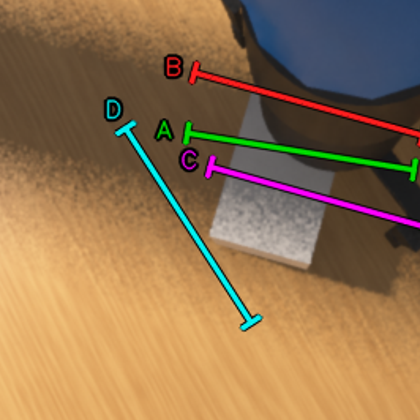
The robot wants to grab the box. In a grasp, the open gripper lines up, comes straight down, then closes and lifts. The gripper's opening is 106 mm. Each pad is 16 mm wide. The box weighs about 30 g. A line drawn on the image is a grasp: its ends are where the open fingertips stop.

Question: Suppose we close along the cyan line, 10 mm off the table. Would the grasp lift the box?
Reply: No.
